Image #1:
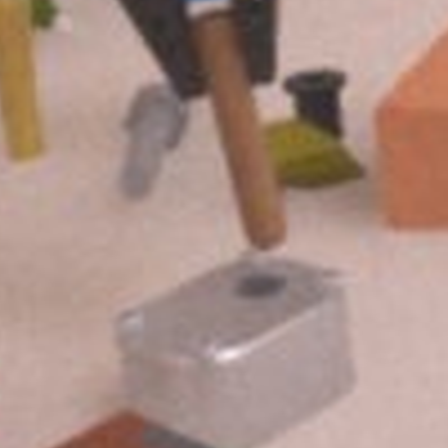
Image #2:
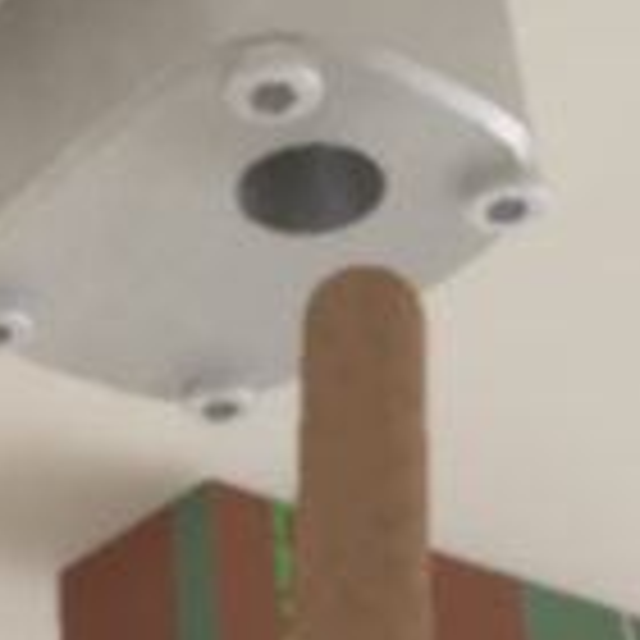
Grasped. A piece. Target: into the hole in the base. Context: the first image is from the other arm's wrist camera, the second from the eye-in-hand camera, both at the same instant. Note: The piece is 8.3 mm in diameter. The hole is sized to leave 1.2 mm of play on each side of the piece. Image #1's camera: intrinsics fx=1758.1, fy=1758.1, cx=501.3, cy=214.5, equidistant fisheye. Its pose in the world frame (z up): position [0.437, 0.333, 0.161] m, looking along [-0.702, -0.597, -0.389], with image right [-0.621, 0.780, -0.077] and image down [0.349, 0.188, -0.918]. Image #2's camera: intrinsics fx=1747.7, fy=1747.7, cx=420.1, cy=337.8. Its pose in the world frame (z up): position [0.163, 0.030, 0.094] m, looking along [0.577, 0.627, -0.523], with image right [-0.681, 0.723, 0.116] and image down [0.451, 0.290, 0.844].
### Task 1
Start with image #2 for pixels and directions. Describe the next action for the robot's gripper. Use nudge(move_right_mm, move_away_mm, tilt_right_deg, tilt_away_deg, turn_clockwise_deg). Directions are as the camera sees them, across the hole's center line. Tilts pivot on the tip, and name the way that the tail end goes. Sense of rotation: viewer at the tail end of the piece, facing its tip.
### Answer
nudge(-3.0, 0.1, 6, 1, 0)
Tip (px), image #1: [270, 248]
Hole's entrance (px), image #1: [260, 286]
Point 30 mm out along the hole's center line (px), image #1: [239, 141]
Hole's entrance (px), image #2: [311, 190]
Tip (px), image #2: [365, 275]
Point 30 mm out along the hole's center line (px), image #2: [352, 584]
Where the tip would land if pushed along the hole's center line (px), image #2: [354, 185]
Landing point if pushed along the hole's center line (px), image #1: [275, 284]
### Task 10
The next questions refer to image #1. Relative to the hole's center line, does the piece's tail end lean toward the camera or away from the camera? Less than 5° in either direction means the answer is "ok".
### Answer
ok
